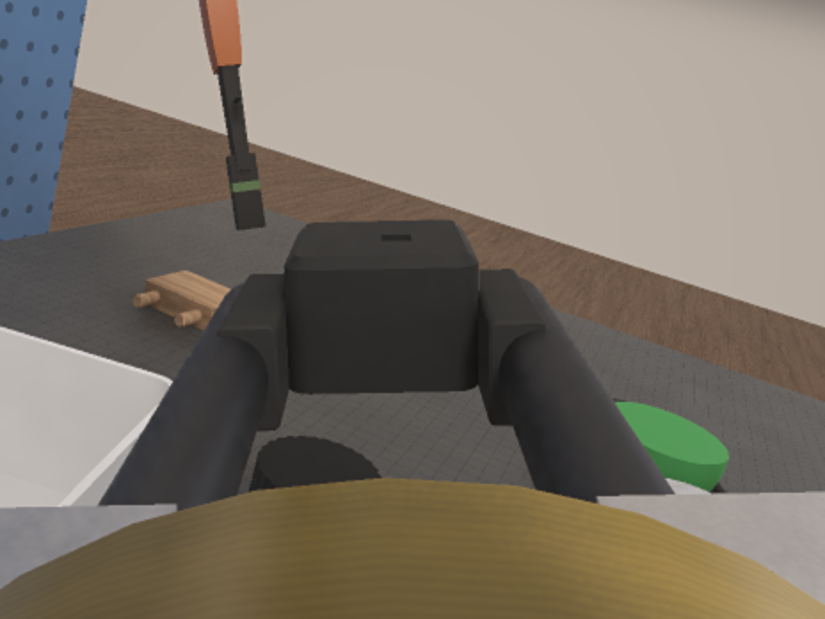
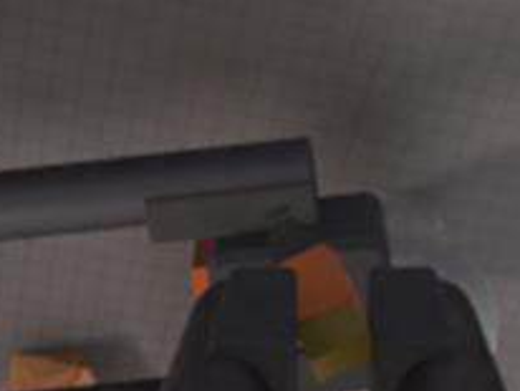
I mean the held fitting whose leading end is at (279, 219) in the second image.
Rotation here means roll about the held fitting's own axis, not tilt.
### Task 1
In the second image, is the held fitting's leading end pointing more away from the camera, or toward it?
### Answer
away
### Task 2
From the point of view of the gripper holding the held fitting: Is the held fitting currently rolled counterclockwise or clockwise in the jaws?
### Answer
counterclockwise
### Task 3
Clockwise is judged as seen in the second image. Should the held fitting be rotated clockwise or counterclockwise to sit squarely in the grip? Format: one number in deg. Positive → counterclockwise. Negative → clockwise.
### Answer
-24
